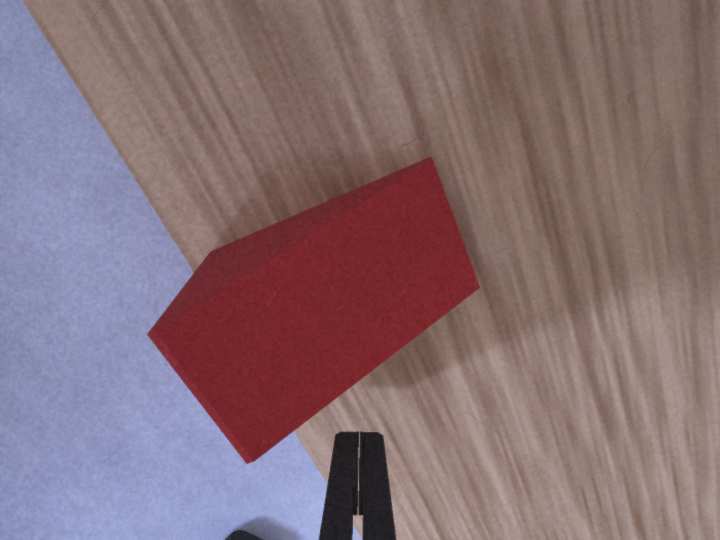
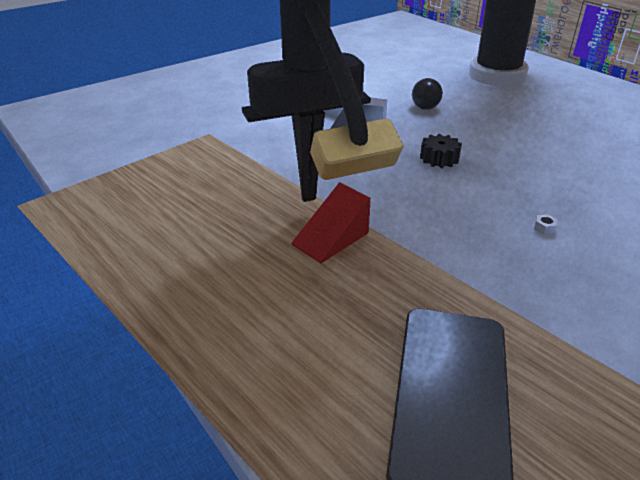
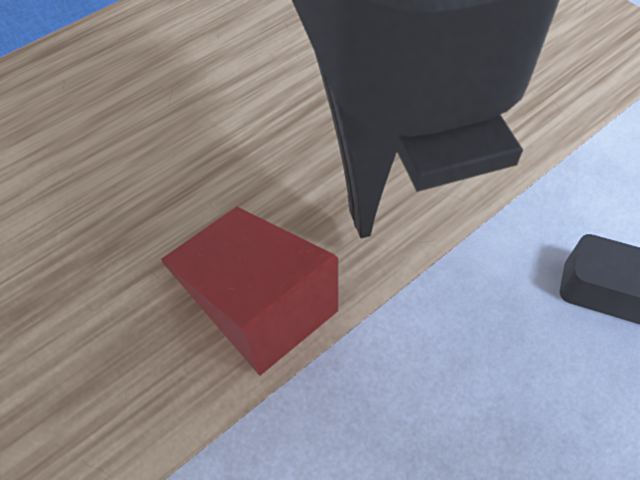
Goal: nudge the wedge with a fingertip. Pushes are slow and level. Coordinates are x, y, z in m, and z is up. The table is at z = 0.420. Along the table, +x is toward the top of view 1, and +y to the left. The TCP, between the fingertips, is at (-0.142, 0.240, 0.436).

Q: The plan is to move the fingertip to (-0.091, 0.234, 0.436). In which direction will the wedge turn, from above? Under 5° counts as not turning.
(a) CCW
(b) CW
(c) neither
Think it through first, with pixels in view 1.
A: The push goes from (359, 436) to (381, 291).
In view 1, it goes mostly up.
The center of mass is at (310, 304).
The push's line passes right of the center of mass.
Pushing up, right of the center of mass, turns it counterclockwise.
Answer: a
